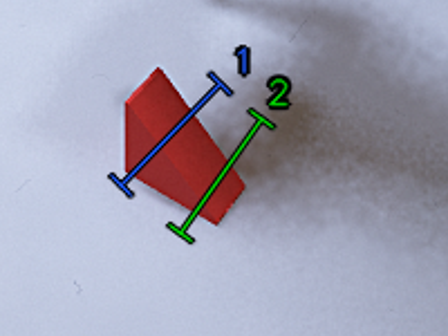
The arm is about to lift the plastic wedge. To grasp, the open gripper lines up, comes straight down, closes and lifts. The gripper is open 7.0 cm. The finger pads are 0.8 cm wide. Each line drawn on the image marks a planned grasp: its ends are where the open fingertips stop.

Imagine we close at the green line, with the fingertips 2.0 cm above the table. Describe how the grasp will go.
The fingers miss it, and close on air.
